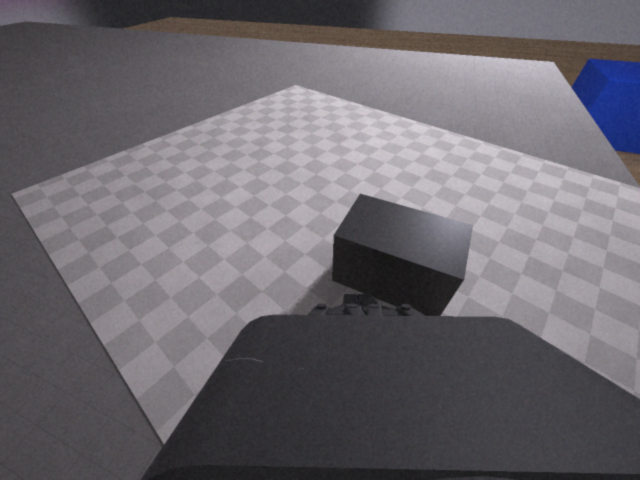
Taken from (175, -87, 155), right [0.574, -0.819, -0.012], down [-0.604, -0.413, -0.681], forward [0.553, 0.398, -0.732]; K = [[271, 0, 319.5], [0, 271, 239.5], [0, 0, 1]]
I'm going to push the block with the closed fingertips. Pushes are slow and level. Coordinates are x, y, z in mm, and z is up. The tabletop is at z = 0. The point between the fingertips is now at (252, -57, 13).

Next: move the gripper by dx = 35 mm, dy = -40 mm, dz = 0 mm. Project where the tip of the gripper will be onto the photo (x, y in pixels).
(444, 297)

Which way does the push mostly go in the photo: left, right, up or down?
right

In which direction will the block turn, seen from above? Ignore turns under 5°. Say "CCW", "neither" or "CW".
CCW
